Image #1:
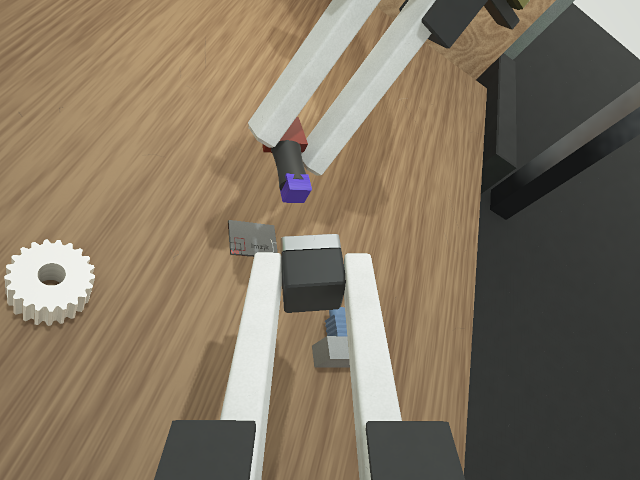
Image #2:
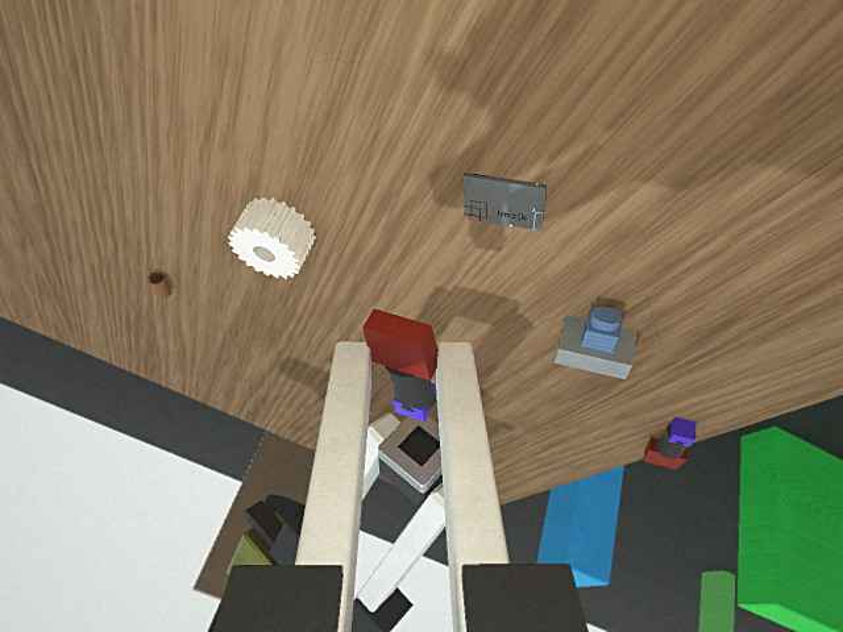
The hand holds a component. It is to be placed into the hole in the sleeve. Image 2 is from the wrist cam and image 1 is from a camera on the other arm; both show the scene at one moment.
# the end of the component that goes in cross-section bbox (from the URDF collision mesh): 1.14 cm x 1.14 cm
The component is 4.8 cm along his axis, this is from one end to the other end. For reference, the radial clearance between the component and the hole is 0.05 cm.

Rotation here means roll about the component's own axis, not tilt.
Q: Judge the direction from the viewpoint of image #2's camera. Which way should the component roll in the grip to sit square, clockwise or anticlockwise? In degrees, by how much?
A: Anticlockwise, 25 deg

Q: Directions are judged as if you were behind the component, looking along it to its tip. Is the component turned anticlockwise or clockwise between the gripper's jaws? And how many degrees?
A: Clockwise, 25 deg

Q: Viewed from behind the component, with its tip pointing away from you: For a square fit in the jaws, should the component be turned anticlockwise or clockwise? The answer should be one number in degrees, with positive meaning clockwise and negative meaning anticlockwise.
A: -25
